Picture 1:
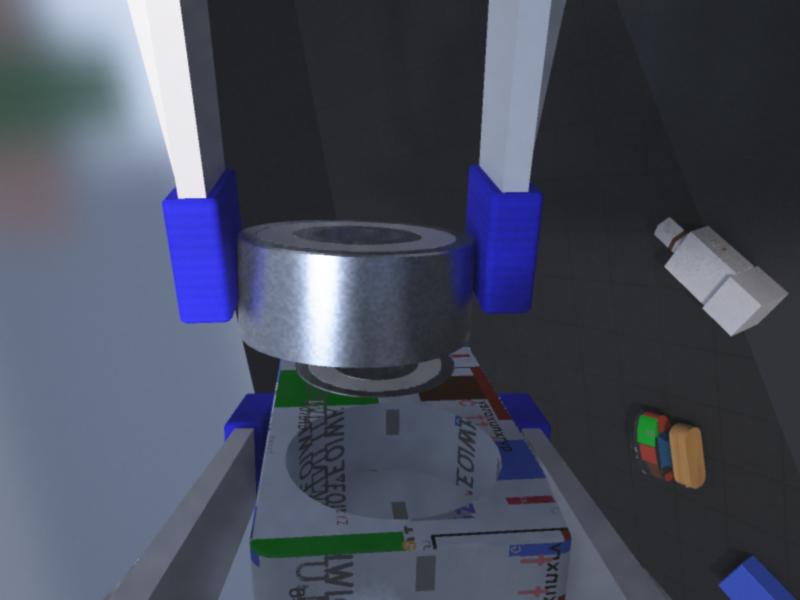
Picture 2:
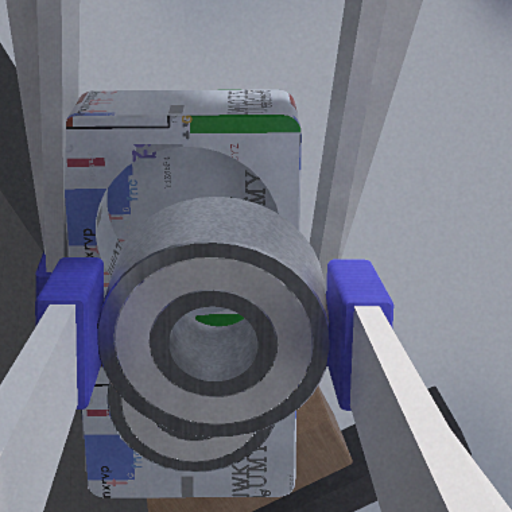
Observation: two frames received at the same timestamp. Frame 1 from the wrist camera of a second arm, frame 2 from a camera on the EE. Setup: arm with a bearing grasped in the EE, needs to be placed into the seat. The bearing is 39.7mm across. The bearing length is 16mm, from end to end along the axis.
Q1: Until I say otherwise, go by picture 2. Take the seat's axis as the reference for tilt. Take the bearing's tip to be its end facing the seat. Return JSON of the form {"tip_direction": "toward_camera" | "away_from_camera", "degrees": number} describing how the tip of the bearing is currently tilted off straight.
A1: {"tip_direction": "toward_camera", "degrees": 3}
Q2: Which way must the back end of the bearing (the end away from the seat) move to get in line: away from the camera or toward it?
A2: Toward it
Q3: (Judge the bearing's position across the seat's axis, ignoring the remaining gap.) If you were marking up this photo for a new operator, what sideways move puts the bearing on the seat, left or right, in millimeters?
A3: Left, 7 mm
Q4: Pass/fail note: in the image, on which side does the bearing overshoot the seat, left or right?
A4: Right
